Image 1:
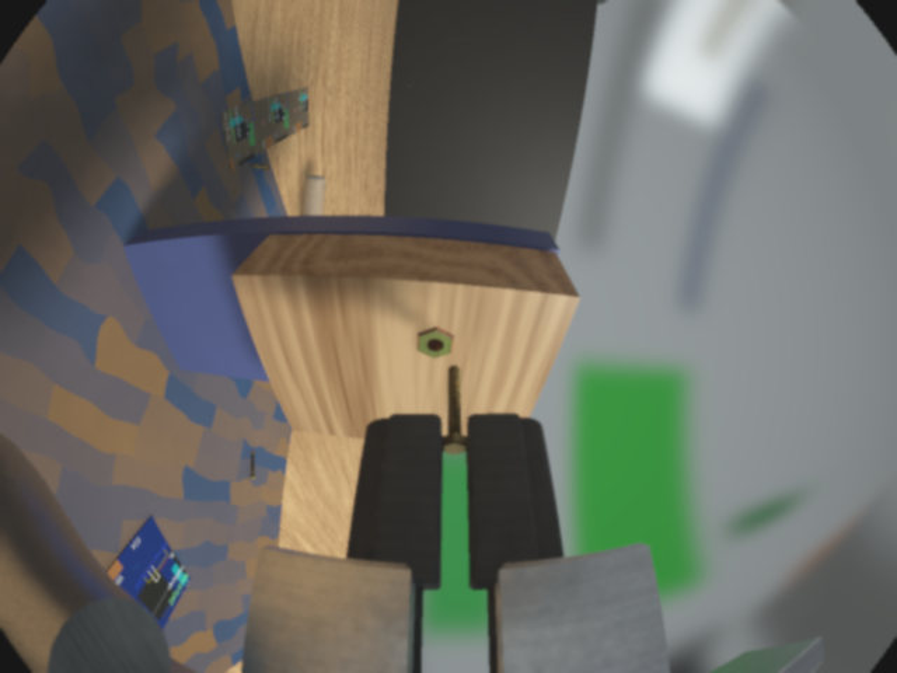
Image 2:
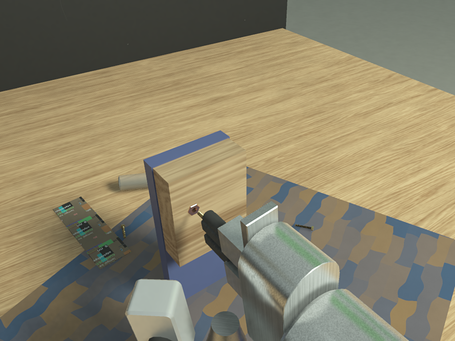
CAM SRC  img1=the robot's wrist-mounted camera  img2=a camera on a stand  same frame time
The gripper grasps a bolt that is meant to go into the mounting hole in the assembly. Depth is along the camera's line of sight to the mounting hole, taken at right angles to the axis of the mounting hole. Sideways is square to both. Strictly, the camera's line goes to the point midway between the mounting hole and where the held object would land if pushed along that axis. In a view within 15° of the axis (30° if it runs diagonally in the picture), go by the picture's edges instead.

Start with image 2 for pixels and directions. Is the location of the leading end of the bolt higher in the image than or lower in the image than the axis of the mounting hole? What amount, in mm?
higher, 0.9 mm

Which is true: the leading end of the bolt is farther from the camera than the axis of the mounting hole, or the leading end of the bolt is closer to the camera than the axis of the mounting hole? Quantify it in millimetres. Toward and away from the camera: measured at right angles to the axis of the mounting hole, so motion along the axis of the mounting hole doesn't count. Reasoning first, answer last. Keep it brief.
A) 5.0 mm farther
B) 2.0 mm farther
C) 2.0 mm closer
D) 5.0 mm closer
Image 2: tip at x=198, y=212, mounting hole at x=194, y=210
Image 1: tip at x=454, y=368, mounting hole at x=435, y=345
Let g be the gap along the axis, d the offset away from image 2's camera, and s the offset downward in image 2
s ≈ -0.9 mm
In image 2 it looks 3.8 mm out along the axis: 0.75 g + 0.67 d = 3.8
In image 1 it looks 4.8 mm across the axis (right is positive): -0.88 d - 0.47 s = 4.8
Solving: g = 9.5 mm, d = -5.0 mm
Answer: D
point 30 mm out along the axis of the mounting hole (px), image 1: x=430, y=446
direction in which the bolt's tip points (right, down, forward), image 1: [0.00, -0.68, 0.73]
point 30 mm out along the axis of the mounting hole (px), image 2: x=215, y=231
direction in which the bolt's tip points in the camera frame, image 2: [-0.59, -0.46, 0.67]
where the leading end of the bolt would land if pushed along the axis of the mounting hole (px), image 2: x=192, y=206
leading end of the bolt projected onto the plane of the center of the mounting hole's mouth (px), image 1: x=453, y=342
